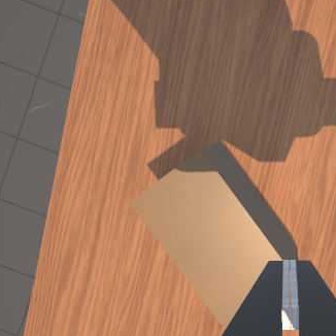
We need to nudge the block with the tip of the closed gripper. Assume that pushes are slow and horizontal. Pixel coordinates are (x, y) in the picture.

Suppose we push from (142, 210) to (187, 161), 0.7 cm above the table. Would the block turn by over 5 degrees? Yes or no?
Yes
